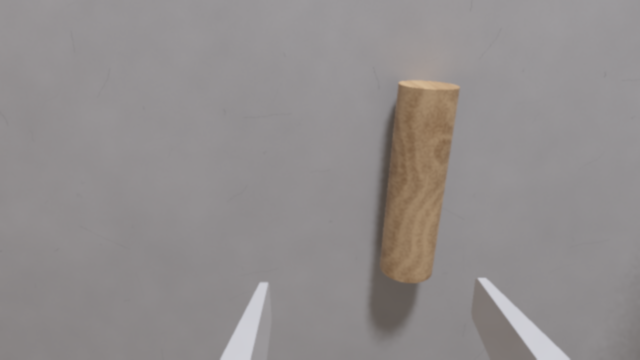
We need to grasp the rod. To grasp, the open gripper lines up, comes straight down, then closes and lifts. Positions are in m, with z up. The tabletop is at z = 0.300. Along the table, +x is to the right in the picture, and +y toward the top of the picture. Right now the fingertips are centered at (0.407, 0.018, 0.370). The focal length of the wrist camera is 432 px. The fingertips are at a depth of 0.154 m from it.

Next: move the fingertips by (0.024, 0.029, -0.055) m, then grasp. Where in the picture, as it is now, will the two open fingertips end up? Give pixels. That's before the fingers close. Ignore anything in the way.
(333, 170) and (493, 166)

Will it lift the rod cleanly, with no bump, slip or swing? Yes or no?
Yes
